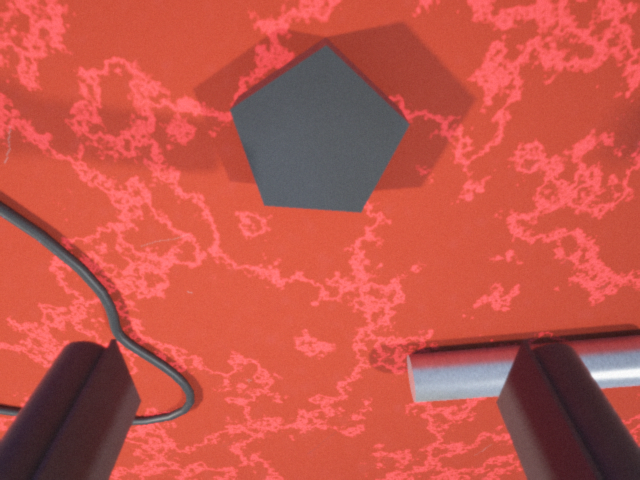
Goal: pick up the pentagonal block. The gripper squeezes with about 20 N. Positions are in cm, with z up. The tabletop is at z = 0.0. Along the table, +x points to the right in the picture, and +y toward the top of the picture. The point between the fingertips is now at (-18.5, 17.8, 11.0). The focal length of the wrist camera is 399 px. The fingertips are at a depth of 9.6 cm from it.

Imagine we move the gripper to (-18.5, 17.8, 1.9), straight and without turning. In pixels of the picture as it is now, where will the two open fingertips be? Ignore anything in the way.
(213, 194) and (425, 195)

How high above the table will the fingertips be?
1.9 cm

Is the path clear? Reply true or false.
true

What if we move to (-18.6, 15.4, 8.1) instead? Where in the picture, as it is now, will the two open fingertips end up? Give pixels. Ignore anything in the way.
(179, 344) and (449, 345)
